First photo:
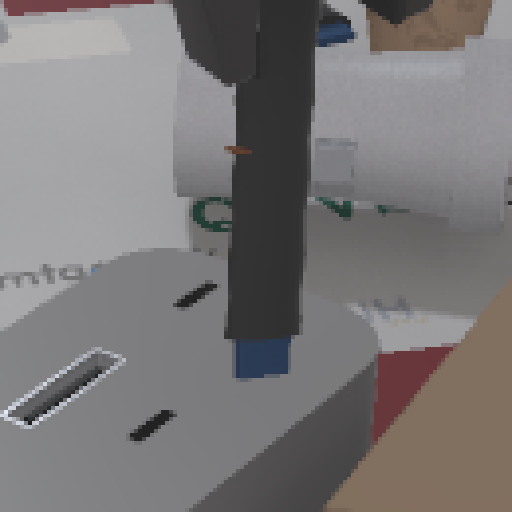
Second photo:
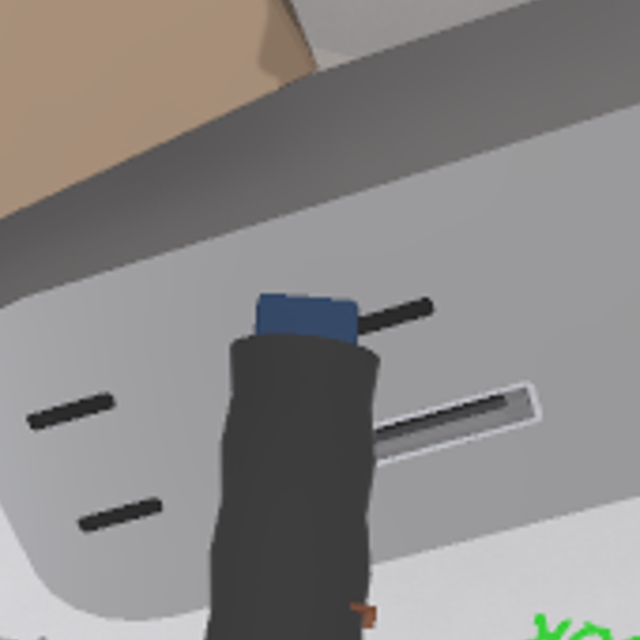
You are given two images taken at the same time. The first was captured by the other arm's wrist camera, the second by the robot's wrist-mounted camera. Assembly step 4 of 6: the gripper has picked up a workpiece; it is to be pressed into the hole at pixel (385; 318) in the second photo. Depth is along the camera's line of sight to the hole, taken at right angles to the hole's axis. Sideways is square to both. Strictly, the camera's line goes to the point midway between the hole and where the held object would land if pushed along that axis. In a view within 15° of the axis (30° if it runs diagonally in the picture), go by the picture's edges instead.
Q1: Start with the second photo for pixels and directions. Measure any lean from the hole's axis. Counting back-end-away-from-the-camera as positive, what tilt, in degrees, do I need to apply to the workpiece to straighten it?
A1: -11.3 degrees
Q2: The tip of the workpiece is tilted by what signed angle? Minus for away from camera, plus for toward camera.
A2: +11.3°
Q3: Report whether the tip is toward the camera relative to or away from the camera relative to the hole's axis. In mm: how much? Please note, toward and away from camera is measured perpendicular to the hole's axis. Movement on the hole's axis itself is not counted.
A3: 13.4 mm toward
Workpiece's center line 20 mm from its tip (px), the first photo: (269, 221)
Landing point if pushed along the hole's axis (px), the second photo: (284, 231)
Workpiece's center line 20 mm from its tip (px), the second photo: (293, 503)
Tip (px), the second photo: (307, 302)
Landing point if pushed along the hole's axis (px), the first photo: (258, 440)
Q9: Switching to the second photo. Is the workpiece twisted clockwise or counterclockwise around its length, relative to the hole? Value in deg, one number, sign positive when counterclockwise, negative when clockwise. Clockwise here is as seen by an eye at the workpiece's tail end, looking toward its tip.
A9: -16.3
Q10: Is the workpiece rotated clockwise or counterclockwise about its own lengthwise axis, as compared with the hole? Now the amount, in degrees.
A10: 16.3° clockwise
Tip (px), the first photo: (261, 375)
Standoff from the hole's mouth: 10.3 mm
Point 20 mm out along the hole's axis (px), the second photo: (441, 467)
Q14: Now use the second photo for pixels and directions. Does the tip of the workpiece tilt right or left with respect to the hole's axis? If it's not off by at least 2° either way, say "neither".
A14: Right
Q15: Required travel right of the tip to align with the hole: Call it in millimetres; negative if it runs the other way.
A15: +5.9
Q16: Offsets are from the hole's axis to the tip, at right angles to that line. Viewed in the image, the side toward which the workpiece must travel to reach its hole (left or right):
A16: Right
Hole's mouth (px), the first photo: (152, 425)
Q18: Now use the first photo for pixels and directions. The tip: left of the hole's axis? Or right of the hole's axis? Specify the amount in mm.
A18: 14.3 mm right
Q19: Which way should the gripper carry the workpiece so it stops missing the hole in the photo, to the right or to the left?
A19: It should carry it to the left.
